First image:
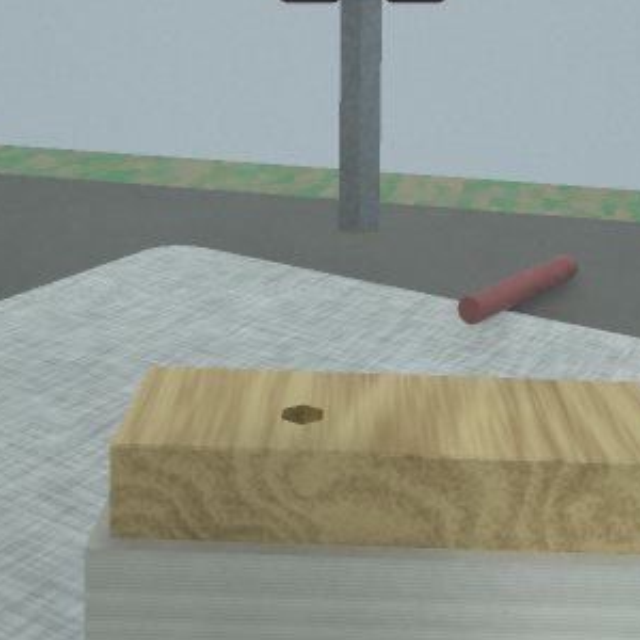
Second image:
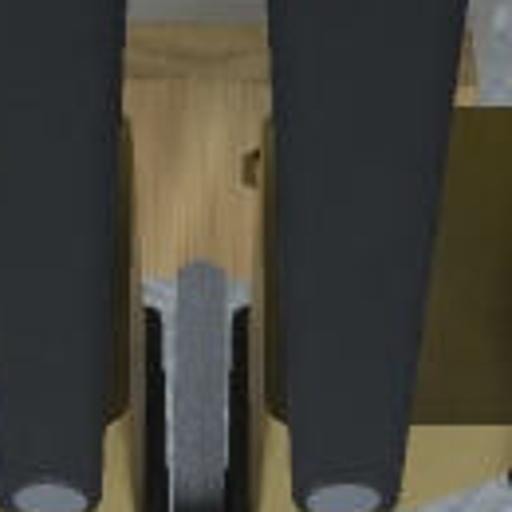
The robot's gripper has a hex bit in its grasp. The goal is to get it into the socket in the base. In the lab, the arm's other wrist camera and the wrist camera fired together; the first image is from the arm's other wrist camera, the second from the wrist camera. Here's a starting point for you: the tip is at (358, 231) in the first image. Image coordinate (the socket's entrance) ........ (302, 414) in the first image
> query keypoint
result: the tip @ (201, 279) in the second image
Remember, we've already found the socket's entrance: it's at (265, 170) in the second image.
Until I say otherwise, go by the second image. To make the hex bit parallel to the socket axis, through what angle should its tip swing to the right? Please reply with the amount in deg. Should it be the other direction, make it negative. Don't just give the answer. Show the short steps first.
Tip at (201, 279)
30 mm back along its center line: (198, 480)
If it were straight, that would be at (191, 465)
The difference has a component of 7.1 px to the right
At about 9.97 px/mm, that's 7.1 / 9.97 = 0.7 mm
Its rear end leans asin(0.7 / 30) = 1° that way, so its tip points to the left
Answer: 1
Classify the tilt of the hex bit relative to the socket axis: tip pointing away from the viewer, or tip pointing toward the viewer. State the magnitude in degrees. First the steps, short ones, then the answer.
If it were straight, the hex bit would be seen about 35° from end-on
It's seen about 39° from end-on
Its rear end leans 39 - 35 = 4° away from the viewer, so its tip points toward the viewer
Answer: Toward, 4 degrees
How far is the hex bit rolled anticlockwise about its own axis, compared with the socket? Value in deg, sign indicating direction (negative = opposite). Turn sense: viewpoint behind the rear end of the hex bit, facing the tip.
0
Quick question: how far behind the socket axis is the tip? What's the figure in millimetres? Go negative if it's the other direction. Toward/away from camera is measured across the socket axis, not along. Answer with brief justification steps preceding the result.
The second image: tip at (201, 279), socket at (265, 170)
The first image: tip at (358, 231), socket at (302, 414)
Let g be the gap along the axis, d the offset away from the second image's camera, and s the offset to the right in the second image
s ≈ -7.0 mm
In the second image it looks 11.0 mm out along the axis: 0.52 g + 0.85 d + 0.03 s = 11.0
In the first image it looks 23.5 mm out along the axis: 0.91 g + 0.42 d + 0.02 s = 23.5
Solving: g = 27.7 mm, d = -3.8 mm
Answer: -3.8
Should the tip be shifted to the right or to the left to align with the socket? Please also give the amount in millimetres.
Right, 7.0 mm
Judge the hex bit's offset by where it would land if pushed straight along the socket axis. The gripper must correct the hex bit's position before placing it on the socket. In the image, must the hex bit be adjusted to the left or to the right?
To the right
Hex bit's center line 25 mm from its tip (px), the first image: (360, 43)
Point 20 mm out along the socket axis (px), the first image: (306, 277)
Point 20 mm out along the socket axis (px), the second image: (263, 269)
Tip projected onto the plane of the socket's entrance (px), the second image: (209, 138)
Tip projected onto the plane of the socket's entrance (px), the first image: (351, 428)
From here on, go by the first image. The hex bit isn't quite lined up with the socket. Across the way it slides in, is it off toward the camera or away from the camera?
toward
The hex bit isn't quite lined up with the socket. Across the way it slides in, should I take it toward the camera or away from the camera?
away
